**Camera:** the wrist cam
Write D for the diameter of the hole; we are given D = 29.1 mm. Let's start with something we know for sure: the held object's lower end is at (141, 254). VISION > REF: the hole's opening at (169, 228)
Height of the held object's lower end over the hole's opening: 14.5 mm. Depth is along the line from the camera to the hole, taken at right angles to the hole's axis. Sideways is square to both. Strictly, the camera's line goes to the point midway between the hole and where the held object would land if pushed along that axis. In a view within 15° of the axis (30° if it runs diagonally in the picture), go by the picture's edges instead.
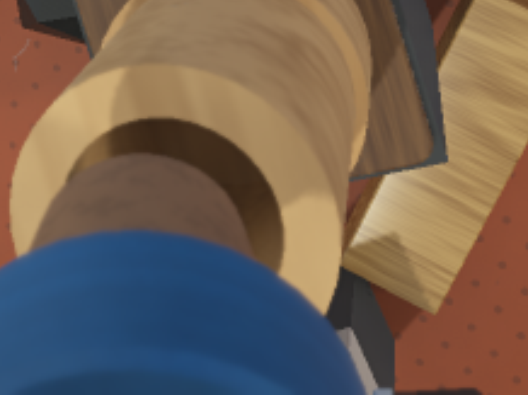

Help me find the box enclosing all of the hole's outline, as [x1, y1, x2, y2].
[60, 117, 283, 338]
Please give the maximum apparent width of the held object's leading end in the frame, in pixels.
211 px
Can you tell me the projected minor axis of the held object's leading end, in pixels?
196 px
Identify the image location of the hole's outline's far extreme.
(125, 322)
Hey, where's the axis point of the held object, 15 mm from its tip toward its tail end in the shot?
(139, 336)
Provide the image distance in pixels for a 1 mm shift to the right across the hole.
8.1
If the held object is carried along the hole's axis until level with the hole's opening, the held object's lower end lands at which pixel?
(168, 197)
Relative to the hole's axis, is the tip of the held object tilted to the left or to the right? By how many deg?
Left, 12°
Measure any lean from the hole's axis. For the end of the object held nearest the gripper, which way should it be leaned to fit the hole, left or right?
left
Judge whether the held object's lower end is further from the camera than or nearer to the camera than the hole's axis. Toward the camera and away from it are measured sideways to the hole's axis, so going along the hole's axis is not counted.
Nearer
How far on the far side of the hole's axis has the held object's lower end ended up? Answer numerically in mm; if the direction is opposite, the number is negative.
-4
